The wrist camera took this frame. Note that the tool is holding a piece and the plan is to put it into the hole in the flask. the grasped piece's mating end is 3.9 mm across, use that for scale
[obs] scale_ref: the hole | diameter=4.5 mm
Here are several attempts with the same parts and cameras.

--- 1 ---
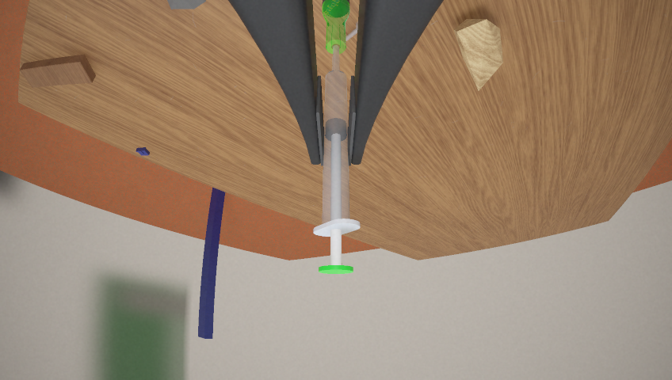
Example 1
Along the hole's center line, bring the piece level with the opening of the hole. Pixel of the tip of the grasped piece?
(336, 47)
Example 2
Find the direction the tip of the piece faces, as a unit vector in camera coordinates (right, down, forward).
[0.00, -0.92, 0.39]

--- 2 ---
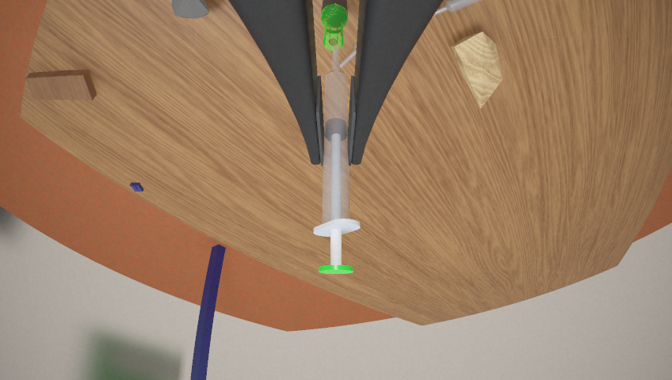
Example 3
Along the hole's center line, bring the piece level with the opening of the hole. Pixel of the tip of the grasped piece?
(336, 46)
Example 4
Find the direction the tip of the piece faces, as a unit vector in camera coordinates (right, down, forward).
[0.00, -0.92, 0.39]

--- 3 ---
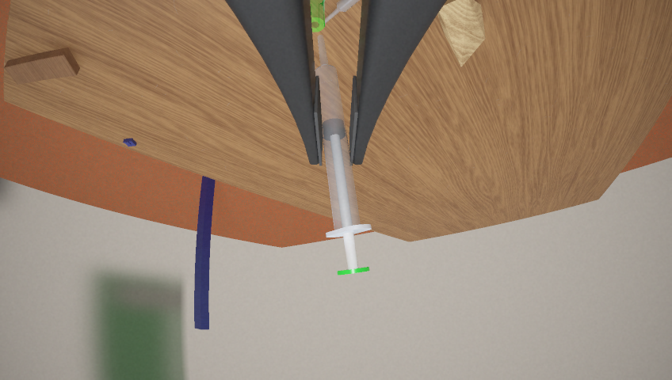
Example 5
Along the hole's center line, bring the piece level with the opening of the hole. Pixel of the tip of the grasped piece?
(320, 22)
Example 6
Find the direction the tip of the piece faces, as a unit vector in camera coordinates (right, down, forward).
[-0.13, -0.96, 0.25]

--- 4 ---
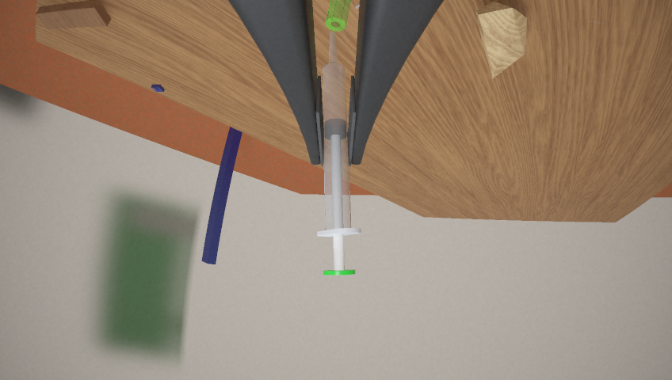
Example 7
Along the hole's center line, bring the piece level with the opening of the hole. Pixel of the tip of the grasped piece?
(334, 26)
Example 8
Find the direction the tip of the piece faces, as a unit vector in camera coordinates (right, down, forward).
[-0.03, -0.98, 0.22]

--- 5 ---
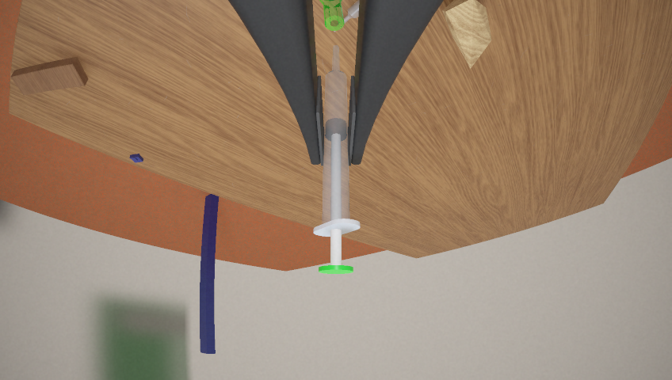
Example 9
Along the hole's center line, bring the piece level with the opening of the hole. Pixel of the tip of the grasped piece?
(334, 32)
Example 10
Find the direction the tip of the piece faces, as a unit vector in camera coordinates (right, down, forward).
[0.00, -0.92, 0.39]

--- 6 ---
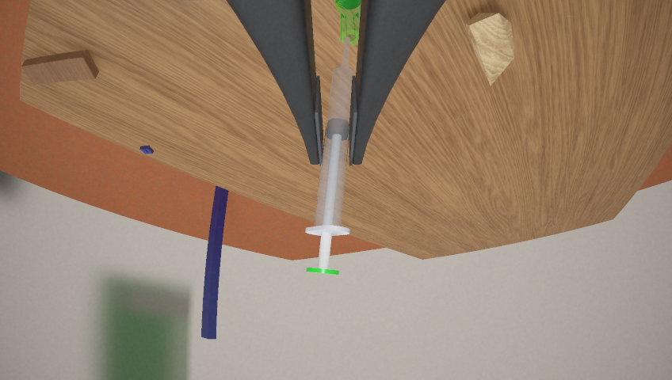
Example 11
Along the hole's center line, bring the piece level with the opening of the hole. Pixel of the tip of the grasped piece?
(347, 37)
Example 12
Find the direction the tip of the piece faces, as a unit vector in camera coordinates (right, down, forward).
[0.10, -0.95, 0.28]

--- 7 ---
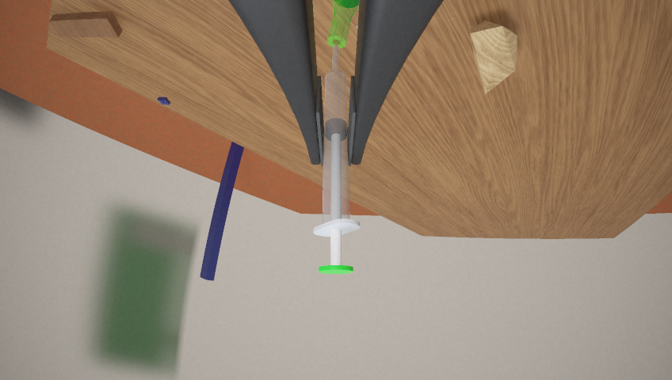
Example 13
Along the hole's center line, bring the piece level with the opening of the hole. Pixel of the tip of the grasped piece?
(338, 38)
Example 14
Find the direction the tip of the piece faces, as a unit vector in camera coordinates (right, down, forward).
[0.00, -0.92, 0.39]

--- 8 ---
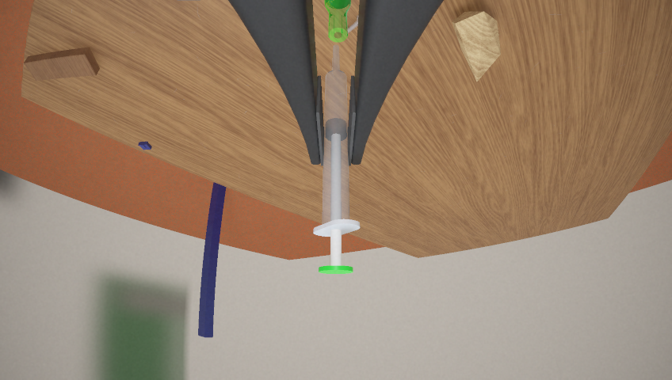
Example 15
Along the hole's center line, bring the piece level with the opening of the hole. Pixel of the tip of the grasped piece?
(336, 35)
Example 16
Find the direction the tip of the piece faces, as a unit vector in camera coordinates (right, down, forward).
[0.00, -0.92, 0.38]
